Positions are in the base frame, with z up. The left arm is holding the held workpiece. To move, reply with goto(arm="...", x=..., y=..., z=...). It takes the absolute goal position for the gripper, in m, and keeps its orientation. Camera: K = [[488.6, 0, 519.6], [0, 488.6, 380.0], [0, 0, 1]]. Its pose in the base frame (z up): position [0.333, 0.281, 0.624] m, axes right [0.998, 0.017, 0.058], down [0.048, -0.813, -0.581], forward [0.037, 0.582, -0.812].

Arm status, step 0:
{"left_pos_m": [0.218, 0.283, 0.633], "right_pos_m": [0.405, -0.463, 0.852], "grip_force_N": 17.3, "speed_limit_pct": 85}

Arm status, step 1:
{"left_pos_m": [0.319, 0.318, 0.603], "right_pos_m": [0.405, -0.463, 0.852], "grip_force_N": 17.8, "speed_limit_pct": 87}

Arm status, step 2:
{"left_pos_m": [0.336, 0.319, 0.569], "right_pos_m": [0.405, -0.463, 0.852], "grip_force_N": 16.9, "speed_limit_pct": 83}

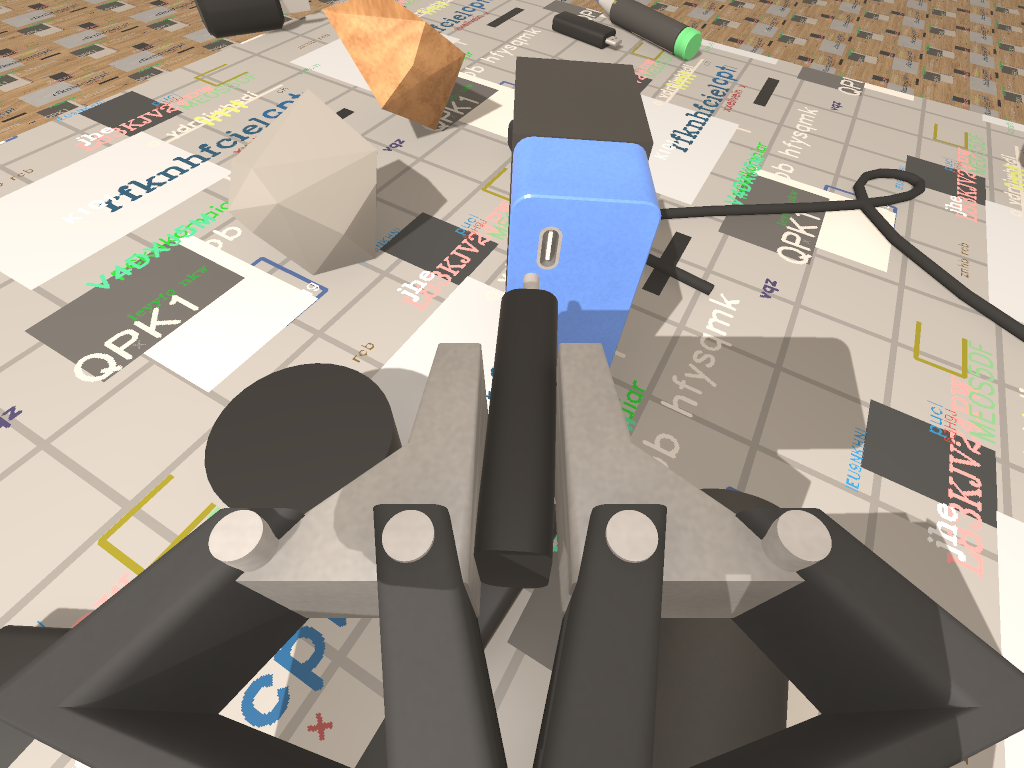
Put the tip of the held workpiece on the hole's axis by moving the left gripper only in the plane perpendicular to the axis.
goto(arm="left", x=0.340, y=0.319, z=0.565)
